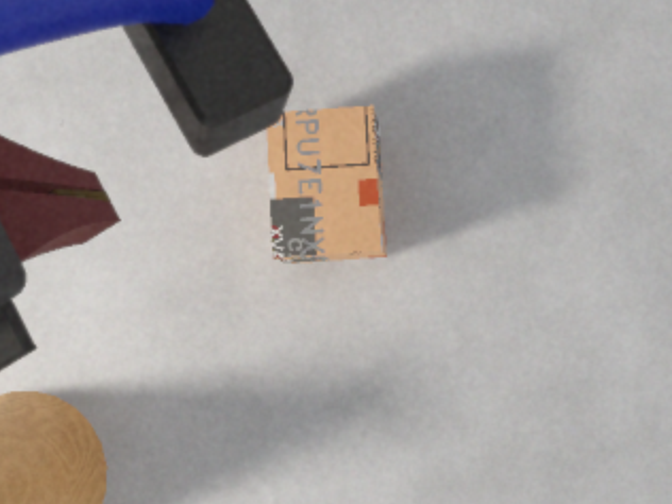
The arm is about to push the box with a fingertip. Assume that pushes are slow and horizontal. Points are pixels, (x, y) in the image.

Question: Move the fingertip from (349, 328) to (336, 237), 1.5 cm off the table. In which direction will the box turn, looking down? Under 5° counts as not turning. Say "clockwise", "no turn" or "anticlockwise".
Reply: no turn
